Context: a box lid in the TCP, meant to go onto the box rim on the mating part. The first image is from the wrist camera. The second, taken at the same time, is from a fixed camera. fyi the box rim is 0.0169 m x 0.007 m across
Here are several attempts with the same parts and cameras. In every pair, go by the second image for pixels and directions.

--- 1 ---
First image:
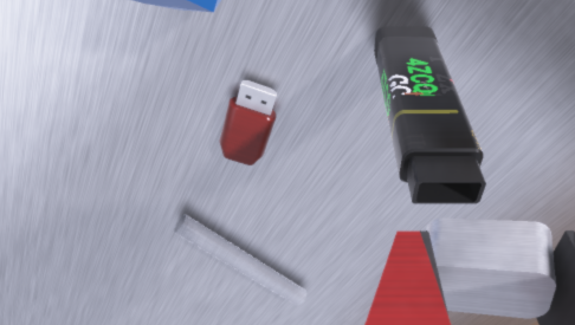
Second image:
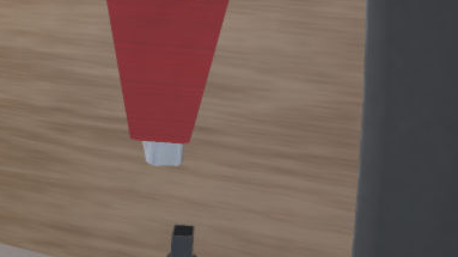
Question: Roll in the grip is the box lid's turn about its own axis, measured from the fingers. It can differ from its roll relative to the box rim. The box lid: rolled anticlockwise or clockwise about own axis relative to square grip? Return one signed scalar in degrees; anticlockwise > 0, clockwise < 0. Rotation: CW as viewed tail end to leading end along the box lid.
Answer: 10
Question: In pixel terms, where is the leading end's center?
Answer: [162, 152]

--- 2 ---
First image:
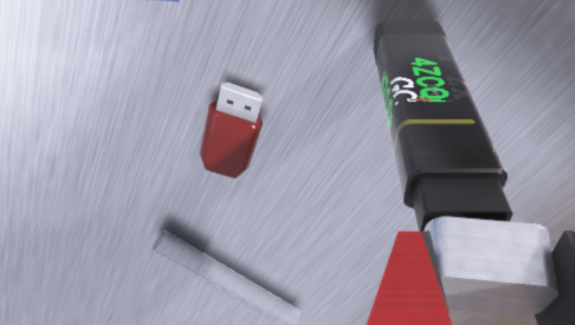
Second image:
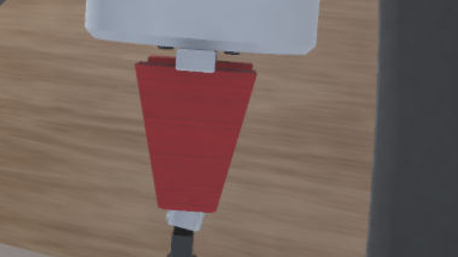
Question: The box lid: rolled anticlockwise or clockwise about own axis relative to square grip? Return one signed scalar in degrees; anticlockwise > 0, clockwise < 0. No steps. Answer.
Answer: 1
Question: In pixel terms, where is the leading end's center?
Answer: [184, 217]

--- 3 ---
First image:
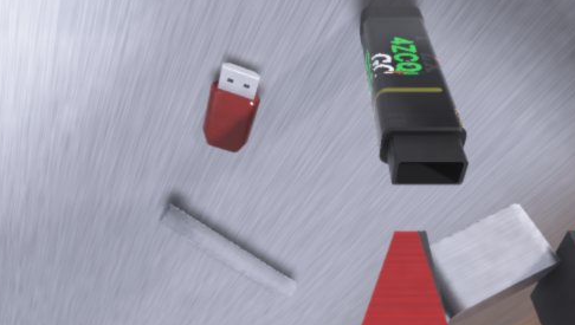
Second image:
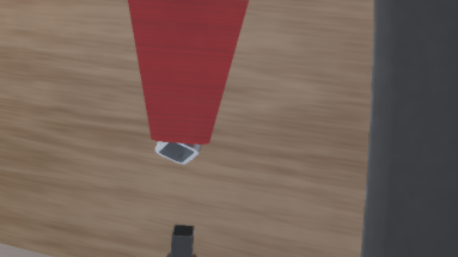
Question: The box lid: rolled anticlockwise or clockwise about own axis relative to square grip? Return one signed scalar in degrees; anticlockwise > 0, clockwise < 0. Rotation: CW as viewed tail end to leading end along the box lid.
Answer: 8
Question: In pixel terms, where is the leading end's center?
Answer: [176, 152]
